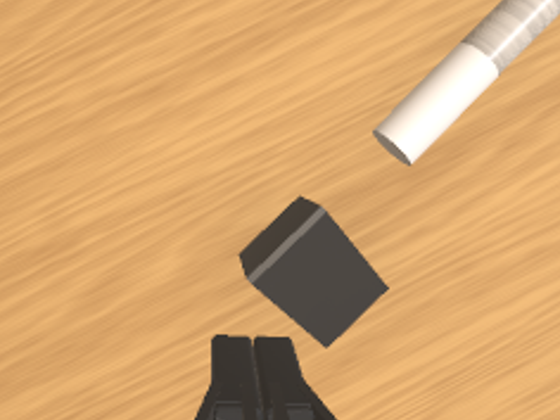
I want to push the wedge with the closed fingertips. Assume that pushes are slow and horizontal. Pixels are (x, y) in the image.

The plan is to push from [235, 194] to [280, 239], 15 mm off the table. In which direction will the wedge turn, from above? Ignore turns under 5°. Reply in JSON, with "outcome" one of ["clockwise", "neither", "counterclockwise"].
{"outcome": "neither"}
